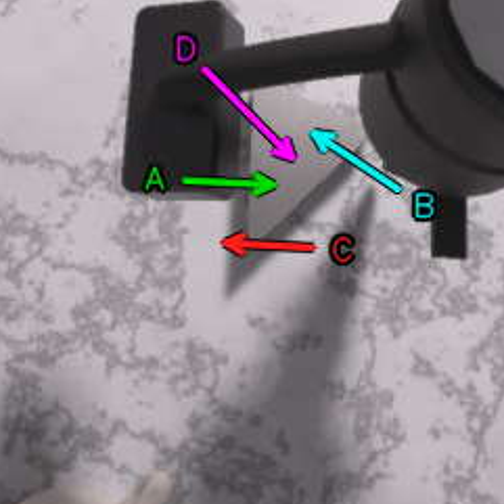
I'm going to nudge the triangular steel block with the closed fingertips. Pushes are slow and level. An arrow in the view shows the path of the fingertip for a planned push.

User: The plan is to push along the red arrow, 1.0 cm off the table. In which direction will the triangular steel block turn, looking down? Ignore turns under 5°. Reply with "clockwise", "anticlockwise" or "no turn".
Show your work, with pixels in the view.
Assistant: The push goes from (311, 247) to (226, 243).
In the view, it goes mostly left.
The center of mass is at (290, 155).
The push's line passes below the center of mass.
Pushing left, below the center of mass, turns it clockwise.
Answer: clockwise
